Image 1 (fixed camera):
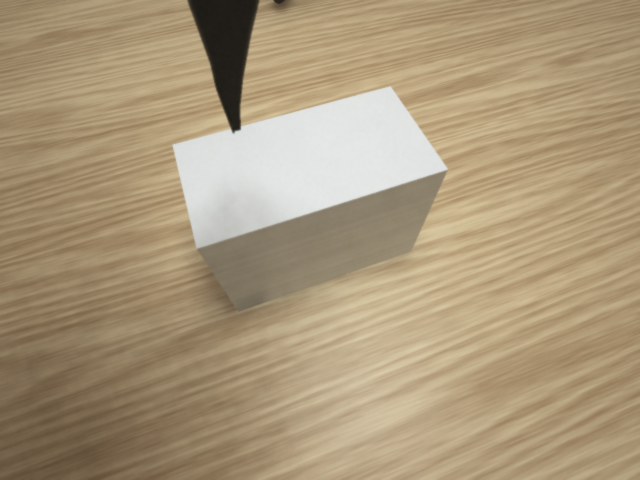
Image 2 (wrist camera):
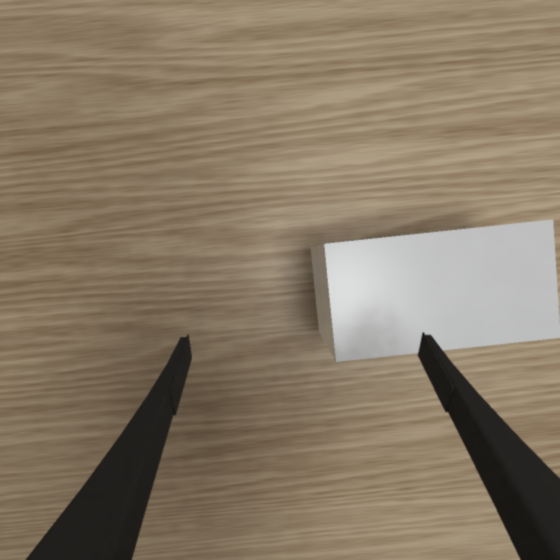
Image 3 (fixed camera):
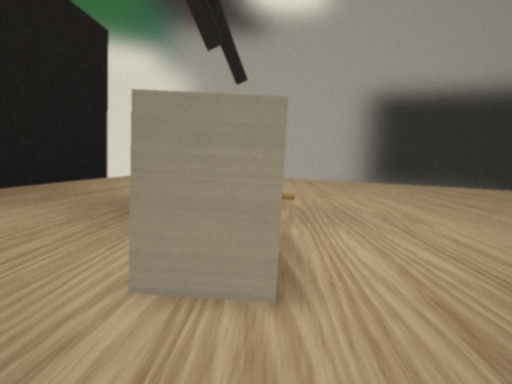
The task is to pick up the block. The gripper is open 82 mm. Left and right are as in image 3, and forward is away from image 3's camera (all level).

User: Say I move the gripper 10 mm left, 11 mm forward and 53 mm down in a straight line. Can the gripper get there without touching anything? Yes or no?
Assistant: No
